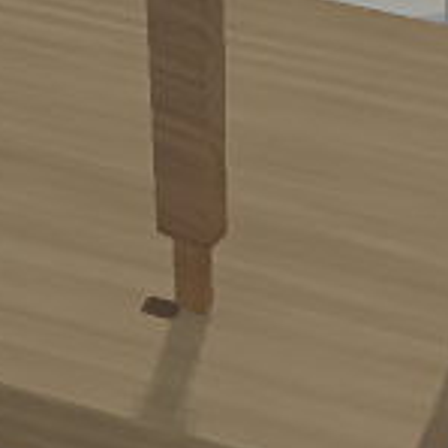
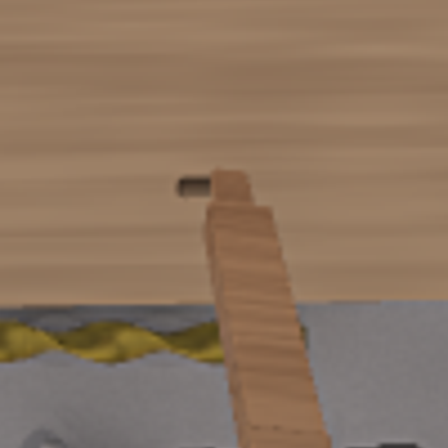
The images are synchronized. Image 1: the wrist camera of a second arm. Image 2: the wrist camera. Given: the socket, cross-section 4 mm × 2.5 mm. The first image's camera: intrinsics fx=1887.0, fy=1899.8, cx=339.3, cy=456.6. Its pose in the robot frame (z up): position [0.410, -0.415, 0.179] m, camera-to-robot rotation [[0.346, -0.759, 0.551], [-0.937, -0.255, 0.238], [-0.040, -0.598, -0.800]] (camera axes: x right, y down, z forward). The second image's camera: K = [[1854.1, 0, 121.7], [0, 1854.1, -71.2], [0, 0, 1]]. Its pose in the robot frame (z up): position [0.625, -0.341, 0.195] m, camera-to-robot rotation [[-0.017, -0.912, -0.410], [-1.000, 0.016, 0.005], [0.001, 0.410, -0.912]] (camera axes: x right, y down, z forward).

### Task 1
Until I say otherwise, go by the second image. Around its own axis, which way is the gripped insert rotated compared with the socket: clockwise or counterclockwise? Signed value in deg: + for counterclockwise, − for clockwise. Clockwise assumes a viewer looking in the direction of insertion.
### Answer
-9

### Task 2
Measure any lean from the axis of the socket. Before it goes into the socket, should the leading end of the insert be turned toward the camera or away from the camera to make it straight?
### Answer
toward

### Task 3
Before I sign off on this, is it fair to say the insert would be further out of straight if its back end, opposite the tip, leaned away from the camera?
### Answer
No

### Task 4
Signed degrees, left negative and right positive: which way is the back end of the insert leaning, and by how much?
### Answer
+2°

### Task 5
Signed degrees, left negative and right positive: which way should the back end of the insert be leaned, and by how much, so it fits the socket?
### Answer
-2°

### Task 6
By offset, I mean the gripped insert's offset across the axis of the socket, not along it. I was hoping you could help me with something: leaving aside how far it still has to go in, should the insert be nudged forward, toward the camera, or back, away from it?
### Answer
back

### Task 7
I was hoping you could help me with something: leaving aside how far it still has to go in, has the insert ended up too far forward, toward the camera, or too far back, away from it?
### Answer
forward
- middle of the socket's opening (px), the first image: (161, 307)
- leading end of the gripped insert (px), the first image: (194, 305)
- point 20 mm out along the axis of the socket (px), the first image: (137, 168)
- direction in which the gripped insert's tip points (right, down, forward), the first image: [-0.03, 0.68, 0.73]
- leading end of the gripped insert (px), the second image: (228, 178)
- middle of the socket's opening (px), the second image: (197, 187)
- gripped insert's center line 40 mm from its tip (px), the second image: (270, 383)
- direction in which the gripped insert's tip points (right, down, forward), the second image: [-0.03, -0.29, 0.96]
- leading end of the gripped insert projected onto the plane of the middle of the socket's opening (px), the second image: (228, 177)
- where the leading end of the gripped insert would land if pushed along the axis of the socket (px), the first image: (194, 306)

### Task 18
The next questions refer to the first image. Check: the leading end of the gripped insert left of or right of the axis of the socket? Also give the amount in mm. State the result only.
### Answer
right, 3.4 mm

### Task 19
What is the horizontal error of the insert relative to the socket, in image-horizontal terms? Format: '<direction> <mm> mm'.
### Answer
right 3.4 mm
